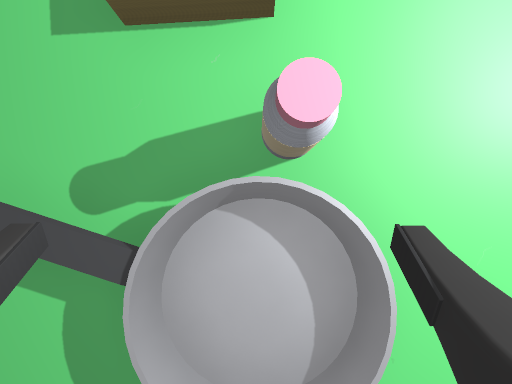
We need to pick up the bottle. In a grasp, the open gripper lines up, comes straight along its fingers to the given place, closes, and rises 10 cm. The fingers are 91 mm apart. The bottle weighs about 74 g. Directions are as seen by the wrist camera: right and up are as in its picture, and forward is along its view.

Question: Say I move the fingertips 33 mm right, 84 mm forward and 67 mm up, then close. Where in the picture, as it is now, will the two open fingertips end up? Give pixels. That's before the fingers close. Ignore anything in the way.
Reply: [210, 77] and [397, 77]

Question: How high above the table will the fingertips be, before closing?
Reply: 81 mm

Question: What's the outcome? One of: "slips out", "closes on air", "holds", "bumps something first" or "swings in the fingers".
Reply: holds

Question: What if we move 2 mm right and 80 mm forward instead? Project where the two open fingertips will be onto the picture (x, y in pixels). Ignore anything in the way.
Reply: [144, 214] and [335, 215]

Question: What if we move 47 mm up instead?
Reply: [44, 54] and [392, 56]

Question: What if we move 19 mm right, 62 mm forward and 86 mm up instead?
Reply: [172, 16] and [384, 17]

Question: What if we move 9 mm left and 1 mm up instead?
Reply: [10, 229] and [357, 231]

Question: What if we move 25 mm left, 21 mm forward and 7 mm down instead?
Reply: [4, 249] and [288, 250]
